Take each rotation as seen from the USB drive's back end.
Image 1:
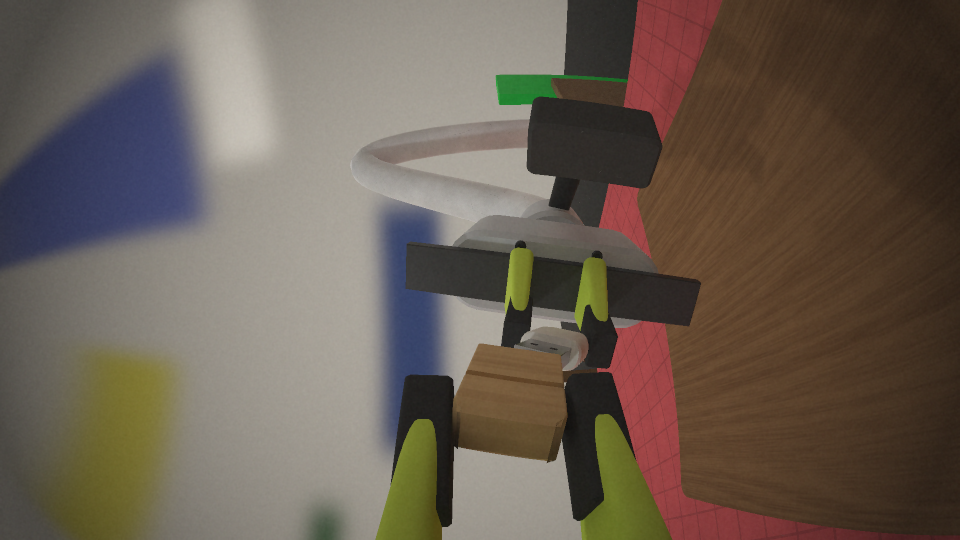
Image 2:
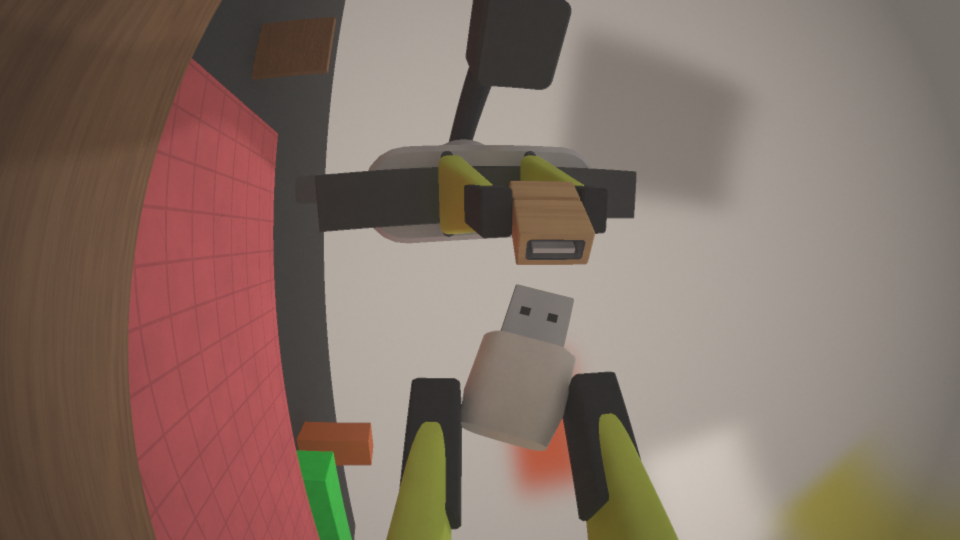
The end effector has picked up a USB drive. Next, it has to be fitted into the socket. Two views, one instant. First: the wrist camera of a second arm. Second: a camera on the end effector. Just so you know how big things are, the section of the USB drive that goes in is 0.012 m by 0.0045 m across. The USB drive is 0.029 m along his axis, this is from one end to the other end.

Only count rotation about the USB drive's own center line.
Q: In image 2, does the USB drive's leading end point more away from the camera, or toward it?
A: away
